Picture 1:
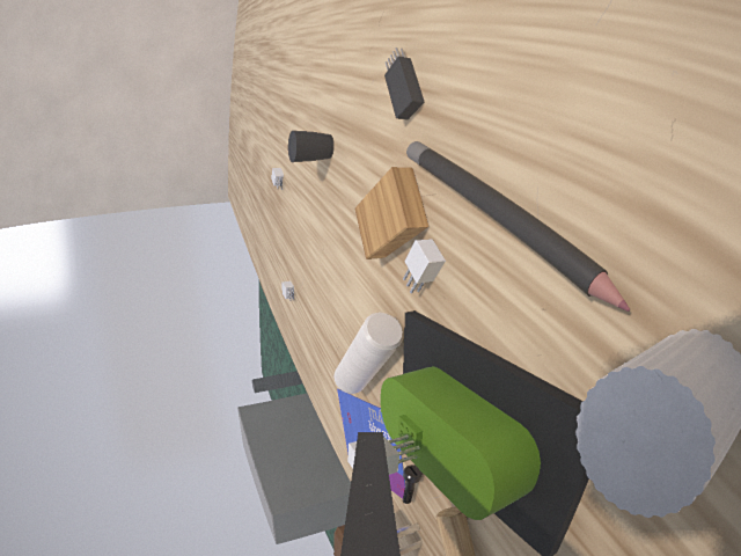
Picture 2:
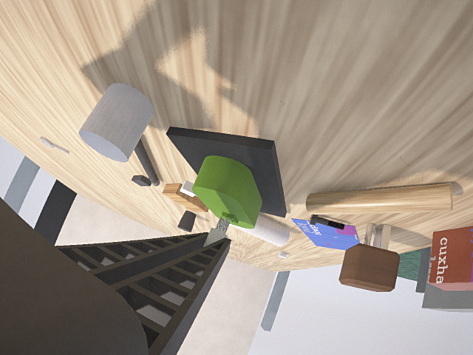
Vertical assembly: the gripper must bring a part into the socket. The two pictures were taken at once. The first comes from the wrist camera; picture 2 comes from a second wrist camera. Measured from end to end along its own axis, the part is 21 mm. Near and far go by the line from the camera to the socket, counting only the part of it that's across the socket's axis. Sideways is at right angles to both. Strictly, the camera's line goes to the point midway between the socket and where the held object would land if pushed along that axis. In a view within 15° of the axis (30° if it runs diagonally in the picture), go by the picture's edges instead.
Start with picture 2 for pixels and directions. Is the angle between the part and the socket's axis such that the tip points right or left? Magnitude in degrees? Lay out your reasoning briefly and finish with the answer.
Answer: Tip at (225, 219)
10 mm back along its center line: (219, 233)
If it were straight, that would be at (220, 234)
The difference has a component of 0.8 px left
At about 1.62 px/mm, that's 0.8 / 1.62 = 0.5 mm
Its tail end leans asin(0.5 / 10) = 3° that way, so its tip points right
So: 3 deg right
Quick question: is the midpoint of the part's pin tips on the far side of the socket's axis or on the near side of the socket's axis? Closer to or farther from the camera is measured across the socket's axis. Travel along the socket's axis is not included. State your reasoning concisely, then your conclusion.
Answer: Picture 2: tip at (225, 219), socket at (229, 219)
Picture 1: tip at (412, 446), socket at (406, 433)
Let g be the gap along the axis, d the offset away from picture 2's camera, and s the offset to the right in picture 2
s ≈ -2.6 mm
In picture 2 it looks 0.6 mm out along the axis: 0.98 g + 0.21 d = 0.6
In picture 1 it looks 4.7 mm across the axis (down is positive): -0.89 d + 0.46 s = 4.7
Solving: g = 2.0 mm, d = -6.6 mm
So: near side
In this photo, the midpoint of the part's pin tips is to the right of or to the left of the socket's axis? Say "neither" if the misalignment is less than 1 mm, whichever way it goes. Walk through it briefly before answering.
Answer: Tip at (225, 219), socket at (229, 219)
Gap along the axis ≈ 2.0 mm
Pushed straight in, it lands at (226, 216)
Its miss has a component of 4.0 px left
Scale that way ≈ 1.56 px/mm
Offset = 4.0 / 1.56 = 2.6 mm
So: left
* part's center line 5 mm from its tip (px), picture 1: (399, 450)
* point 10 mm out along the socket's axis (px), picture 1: (381, 441)
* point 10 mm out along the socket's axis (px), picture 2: (224, 234)
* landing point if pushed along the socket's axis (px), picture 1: (417, 444)
